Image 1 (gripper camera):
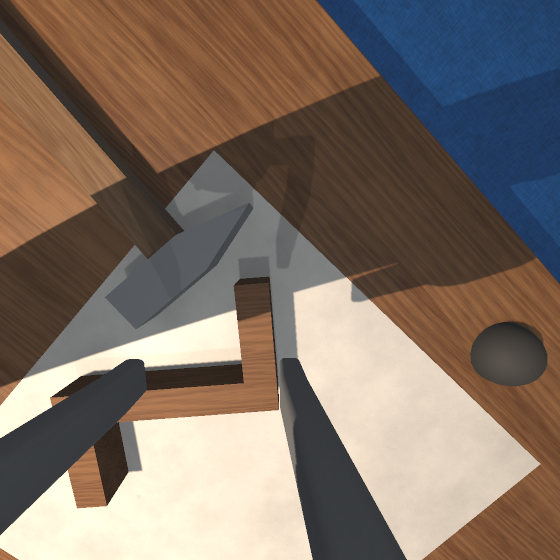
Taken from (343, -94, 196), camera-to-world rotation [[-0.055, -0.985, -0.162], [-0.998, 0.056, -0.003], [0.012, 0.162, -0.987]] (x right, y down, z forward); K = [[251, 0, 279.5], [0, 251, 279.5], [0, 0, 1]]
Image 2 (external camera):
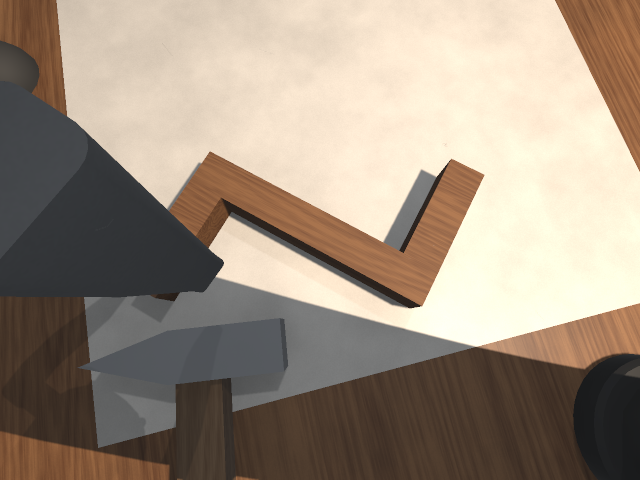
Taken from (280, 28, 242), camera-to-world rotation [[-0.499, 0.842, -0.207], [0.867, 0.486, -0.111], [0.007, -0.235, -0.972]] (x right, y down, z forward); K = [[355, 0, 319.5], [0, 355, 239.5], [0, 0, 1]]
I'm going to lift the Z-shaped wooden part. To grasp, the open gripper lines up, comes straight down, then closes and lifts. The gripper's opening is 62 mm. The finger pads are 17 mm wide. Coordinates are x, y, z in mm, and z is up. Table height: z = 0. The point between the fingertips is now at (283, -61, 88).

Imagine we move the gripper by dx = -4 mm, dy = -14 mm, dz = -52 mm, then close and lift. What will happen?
The fingers miss it, and close on air.

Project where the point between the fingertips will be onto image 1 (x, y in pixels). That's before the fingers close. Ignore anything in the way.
(253, 337)
